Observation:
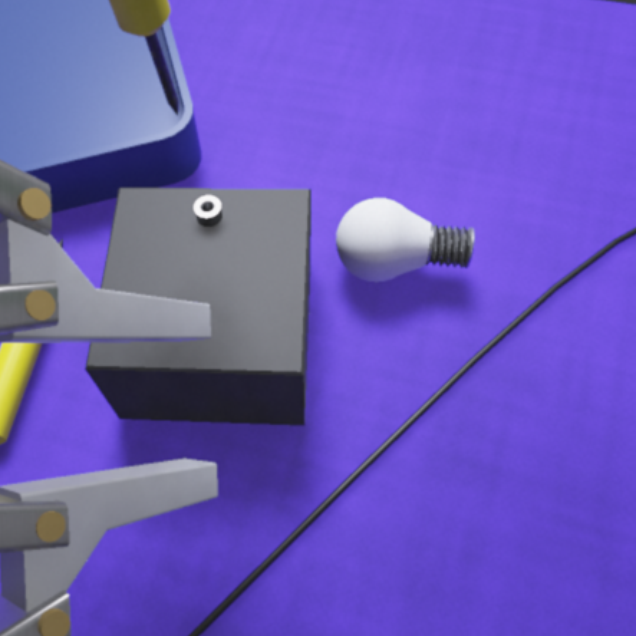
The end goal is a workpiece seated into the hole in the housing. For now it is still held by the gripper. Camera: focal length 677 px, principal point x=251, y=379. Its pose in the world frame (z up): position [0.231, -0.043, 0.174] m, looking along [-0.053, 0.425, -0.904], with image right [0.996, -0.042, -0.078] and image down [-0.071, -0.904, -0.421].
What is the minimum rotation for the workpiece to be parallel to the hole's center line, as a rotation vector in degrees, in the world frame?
[3, 5, 0]
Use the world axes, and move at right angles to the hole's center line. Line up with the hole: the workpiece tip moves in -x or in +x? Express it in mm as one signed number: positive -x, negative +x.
-3
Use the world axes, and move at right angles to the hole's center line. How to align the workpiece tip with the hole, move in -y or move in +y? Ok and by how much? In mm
-y, 3 mm
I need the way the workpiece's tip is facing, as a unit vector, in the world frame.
[0.10, -0.05, -0.99]
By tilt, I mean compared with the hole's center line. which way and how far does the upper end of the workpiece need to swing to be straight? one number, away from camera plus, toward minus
-4°
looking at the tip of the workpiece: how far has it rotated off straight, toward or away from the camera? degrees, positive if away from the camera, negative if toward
-4°
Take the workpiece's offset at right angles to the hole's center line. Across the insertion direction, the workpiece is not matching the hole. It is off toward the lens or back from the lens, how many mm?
Back from the lens, 3 mm.
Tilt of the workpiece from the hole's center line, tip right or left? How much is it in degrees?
right, 5°
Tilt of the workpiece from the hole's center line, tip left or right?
right
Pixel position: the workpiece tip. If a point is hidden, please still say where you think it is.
x=177, y=115
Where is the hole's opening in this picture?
x=207, y=206
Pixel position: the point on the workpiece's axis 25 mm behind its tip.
x=141, y=8
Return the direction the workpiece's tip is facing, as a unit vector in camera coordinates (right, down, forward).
[0.17, 0.46, 0.87]
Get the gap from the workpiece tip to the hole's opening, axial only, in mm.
28 mm
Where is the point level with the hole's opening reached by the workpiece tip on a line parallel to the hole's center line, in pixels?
x=196, y=199
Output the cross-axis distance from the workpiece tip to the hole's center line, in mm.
4 mm
